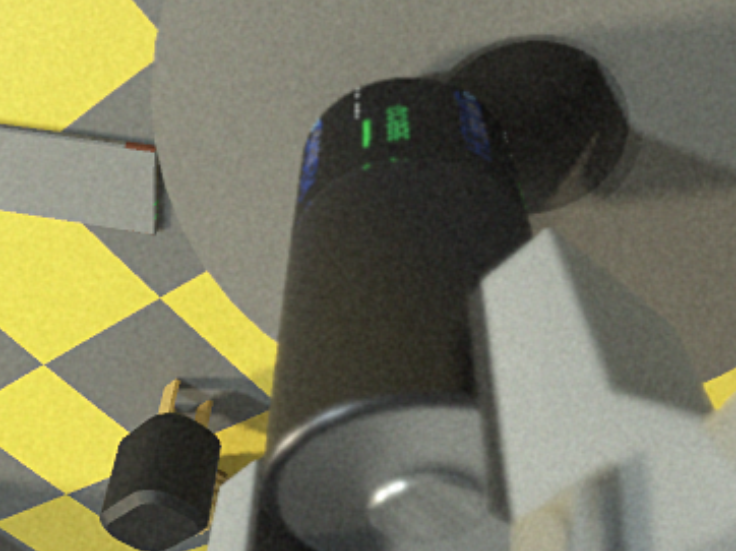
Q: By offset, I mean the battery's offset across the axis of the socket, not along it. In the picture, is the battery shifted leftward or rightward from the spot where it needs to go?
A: It's shifted leftward.

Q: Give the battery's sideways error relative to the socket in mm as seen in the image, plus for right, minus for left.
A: -21 mm
